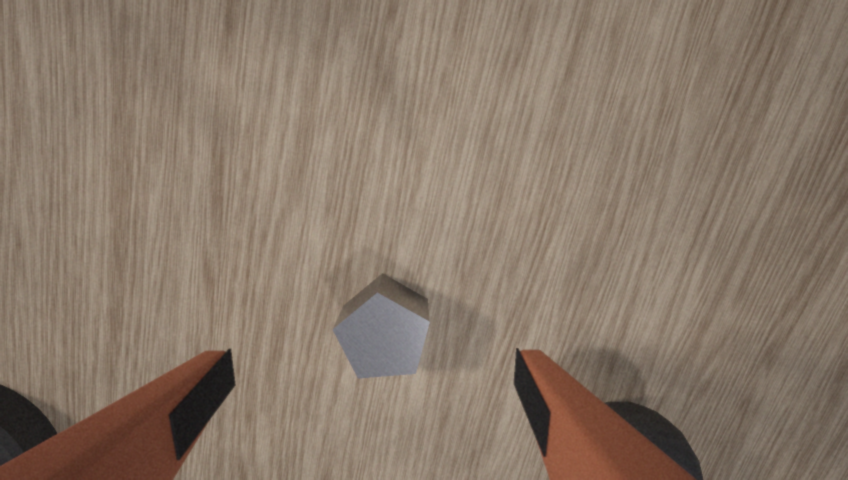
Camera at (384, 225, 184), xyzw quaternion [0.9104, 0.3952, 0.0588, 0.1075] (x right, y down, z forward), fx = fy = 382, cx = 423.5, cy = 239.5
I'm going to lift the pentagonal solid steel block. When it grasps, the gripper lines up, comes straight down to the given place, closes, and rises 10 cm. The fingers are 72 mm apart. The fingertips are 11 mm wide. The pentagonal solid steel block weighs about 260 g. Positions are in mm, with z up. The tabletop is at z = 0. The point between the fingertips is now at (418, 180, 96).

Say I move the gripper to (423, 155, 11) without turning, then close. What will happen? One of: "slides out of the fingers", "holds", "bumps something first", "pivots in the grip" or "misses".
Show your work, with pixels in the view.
Open fingertips: (289, 306) and (438, 306)
Their height above the table: 11 mm
Way in: clear.
The fingers overlap it by 15 mm from their tips.
Width at the pads: 40 mm
Once gripped, the pads press on it about 20° from head-on.
Weight: about 260 g
Center of mass: (384, 326), 10 mm horizontally from the middle of where it's gripped
The pads can hold that.
Answer: holds

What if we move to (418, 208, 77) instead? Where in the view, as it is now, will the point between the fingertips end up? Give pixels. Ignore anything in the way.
(448, 272)

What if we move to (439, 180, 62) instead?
(427, 350)
